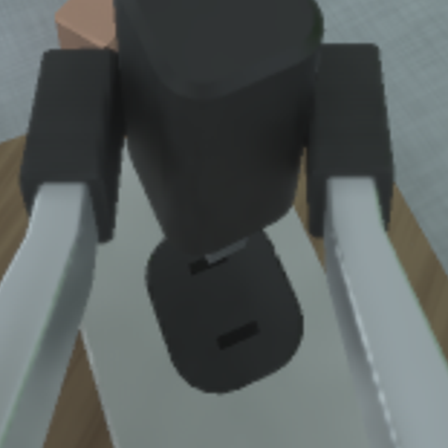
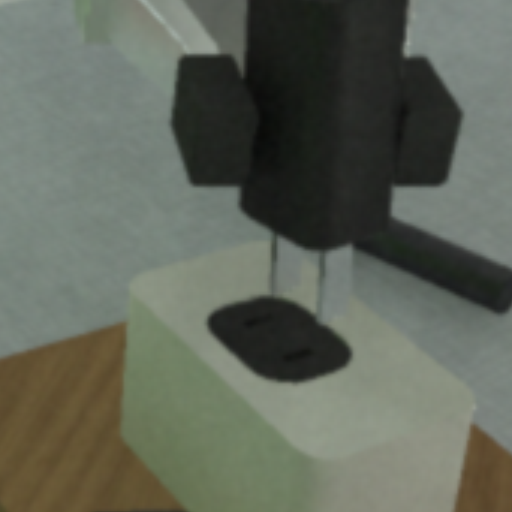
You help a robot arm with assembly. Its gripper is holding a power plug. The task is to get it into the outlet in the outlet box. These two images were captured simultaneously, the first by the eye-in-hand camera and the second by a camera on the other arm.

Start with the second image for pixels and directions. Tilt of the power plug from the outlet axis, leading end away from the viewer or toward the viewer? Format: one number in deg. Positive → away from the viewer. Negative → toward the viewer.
-4
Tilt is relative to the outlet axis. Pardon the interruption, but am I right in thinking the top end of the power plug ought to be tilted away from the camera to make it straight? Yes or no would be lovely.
No
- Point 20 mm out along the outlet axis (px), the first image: (222, 239)
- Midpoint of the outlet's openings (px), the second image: (278, 337)
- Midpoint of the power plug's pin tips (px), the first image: (208, 215)
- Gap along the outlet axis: 12.5 mm
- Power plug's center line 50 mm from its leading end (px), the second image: (323, 47)
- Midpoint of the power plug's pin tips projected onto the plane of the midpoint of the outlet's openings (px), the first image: (209, 252)
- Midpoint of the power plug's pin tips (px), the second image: (307, 304)
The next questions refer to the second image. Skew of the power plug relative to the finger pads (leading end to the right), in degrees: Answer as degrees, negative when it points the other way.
4
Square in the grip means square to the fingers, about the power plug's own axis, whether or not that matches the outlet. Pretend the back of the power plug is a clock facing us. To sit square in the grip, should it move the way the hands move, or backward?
It should move the way the hands move, 26°.
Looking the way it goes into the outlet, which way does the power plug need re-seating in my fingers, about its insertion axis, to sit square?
Clockwise
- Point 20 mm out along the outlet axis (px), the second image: (289, 248)
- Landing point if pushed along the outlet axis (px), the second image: (300, 360)
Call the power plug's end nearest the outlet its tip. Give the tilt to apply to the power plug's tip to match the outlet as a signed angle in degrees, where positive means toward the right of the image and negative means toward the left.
-3°
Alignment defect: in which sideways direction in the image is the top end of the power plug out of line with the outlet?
Left
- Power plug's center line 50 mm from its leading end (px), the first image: (214, 50)
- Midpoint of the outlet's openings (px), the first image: (223, 297)
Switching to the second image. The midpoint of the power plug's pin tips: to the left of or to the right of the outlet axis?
Right
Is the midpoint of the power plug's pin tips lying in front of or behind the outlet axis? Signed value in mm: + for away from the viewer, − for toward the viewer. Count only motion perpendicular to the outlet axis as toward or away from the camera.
-6.4
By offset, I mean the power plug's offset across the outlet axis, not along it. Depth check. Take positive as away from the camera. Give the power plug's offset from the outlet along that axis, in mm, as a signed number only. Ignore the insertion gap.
-6.4
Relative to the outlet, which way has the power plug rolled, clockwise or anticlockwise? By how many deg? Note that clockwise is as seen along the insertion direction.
Anticlockwise, 4°
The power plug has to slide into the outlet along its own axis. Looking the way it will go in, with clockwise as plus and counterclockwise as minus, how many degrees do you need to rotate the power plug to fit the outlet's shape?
+4°
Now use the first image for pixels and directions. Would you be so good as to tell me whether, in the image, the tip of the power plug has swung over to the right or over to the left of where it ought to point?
It has swung 2° over to the left.
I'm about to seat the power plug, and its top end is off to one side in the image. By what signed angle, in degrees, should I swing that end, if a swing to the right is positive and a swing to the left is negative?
-2°
